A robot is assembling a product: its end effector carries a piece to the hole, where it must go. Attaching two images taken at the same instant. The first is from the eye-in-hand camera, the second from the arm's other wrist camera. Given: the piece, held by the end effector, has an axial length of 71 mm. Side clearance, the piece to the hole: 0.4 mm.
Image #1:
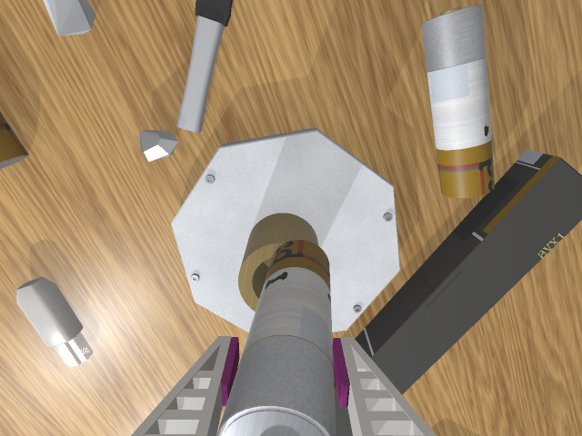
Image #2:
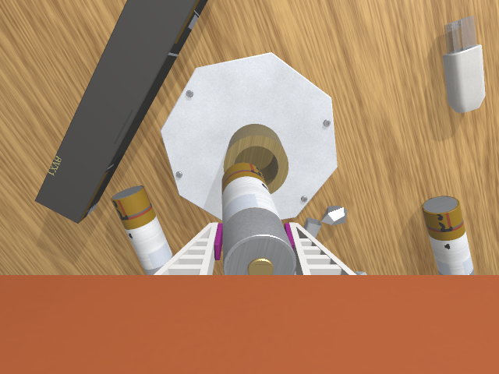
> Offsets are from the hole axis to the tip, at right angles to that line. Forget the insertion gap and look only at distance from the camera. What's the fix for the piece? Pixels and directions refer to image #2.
Move it toward the camera.
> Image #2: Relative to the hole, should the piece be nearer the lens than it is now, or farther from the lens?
Nearer
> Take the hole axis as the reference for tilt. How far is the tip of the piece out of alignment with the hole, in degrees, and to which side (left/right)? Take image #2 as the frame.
5 degrees, left
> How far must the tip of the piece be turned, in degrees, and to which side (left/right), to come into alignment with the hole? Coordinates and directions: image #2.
5 degrees, right
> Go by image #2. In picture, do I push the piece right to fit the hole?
Yes
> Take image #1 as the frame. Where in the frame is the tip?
[300, 266]
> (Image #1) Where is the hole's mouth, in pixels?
[281, 283]
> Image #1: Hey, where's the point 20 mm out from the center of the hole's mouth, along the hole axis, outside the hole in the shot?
[280, 315]
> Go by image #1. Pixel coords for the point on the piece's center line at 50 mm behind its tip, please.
[286, 368]
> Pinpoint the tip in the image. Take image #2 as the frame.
[242, 182]
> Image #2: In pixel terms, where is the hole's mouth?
[256, 167]
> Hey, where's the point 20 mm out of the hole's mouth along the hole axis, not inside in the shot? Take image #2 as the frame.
[257, 181]
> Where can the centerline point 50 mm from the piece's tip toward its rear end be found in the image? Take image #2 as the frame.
[253, 232]
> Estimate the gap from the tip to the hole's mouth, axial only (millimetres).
1.0 mm
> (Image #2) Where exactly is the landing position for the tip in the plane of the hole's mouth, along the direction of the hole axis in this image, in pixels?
[242, 181]
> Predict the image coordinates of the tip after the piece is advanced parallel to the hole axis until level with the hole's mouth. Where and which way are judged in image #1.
[300, 265]
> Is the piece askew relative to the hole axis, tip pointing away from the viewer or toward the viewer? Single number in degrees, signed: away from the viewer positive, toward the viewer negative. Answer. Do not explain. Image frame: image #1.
0
